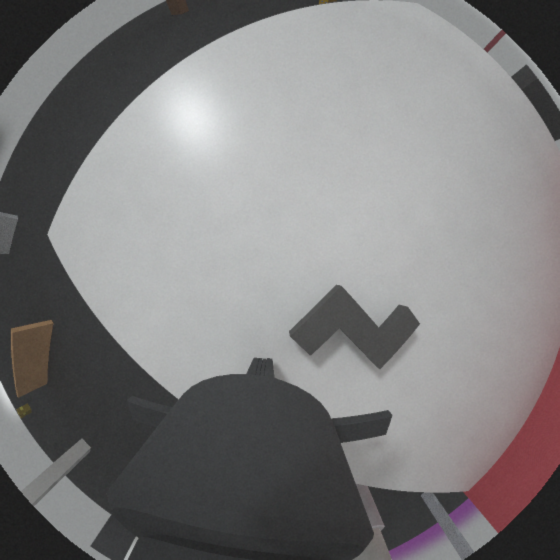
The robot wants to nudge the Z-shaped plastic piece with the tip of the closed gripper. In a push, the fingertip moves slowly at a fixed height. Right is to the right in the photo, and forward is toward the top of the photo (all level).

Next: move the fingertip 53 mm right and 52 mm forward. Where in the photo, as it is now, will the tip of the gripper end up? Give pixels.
(334, 303)

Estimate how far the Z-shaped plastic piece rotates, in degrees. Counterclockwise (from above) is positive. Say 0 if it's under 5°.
-34

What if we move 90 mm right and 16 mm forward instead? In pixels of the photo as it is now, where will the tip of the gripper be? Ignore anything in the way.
(375, 345)
